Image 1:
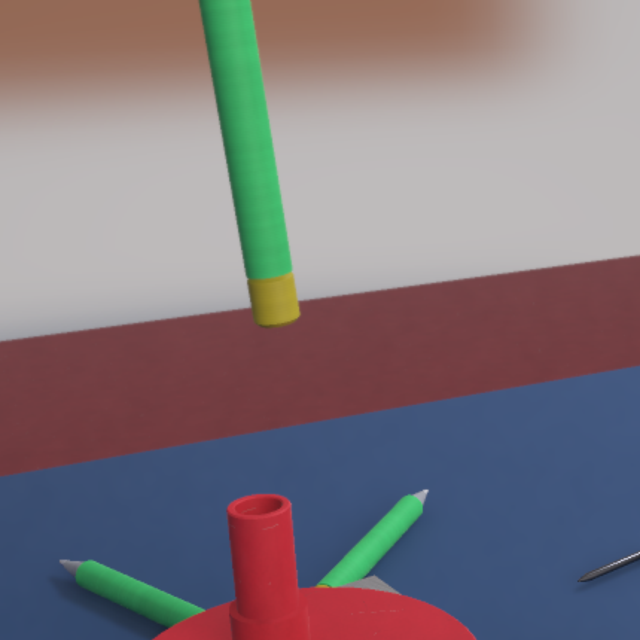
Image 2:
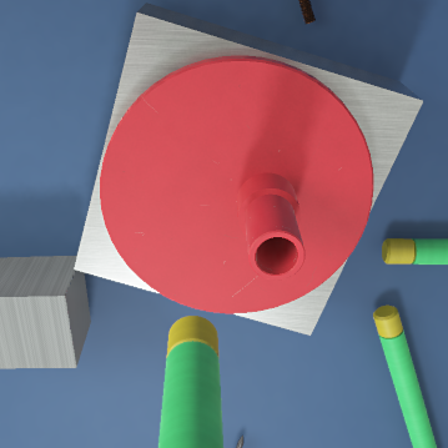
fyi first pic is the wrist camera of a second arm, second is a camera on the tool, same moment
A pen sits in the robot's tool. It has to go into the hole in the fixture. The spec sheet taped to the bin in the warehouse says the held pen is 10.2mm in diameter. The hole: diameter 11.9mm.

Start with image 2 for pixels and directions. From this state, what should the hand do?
Swing the pen's tail end 4° away from the camera, pivoting on its leading end. Move the pen 21.2 mm right and 9.7 mm away from the camera. Then guide it straight in.
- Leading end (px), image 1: (277, 322)
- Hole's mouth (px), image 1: (258, 505)
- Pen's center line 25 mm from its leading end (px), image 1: (259, 210)
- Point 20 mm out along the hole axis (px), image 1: (251, 429)
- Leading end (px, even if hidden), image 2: (193, 335)
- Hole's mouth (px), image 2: (276, 256)
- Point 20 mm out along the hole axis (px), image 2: (283, 292)
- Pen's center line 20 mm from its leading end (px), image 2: (192, 390)
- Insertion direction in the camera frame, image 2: [0.07, -0.46, 0.88]
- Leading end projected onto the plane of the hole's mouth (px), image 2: (198, 231)
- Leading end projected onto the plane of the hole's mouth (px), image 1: (296, 536)
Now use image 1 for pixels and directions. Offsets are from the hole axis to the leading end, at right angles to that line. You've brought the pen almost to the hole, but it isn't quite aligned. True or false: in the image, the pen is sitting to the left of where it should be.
False
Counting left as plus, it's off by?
-8.3 mm
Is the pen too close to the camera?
Yes.
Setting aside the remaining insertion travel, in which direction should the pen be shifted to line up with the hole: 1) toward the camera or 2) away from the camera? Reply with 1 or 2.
2
